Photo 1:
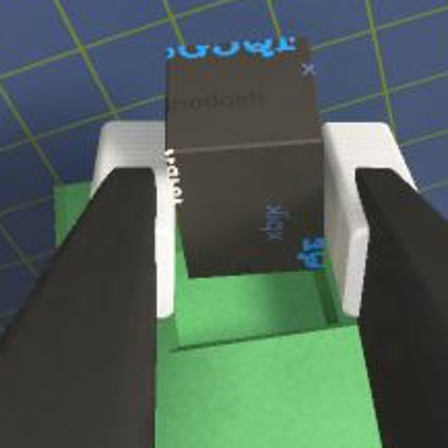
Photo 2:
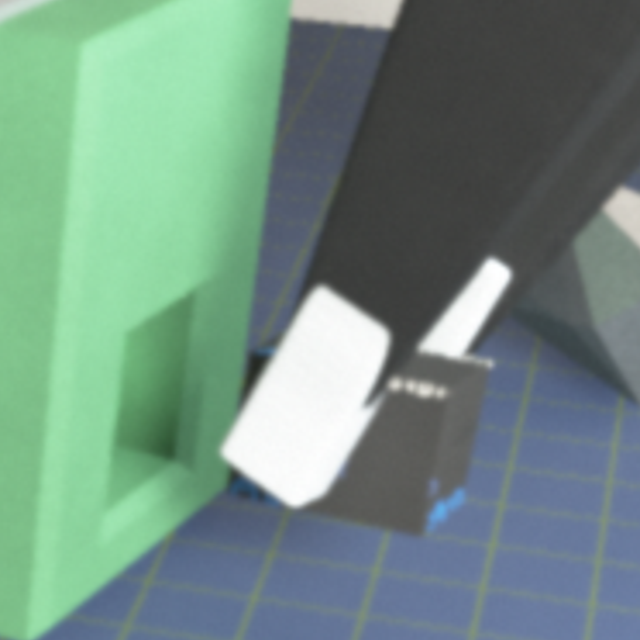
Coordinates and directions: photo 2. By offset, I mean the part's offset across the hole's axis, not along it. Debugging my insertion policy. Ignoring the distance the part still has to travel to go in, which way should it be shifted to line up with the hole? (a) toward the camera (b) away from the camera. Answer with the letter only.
b
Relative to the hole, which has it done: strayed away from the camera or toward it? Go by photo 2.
toward
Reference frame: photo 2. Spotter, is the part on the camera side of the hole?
Yes
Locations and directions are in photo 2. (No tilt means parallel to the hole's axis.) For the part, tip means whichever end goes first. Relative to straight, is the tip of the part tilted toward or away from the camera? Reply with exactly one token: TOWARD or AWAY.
TOWARD
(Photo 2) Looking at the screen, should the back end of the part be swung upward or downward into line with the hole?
downward
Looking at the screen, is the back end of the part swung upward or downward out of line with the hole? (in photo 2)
upward
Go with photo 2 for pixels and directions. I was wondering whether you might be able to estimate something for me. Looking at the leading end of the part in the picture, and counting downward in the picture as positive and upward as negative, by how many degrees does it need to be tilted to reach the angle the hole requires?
-2°
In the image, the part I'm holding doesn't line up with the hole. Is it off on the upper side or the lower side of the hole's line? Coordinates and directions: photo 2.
upper
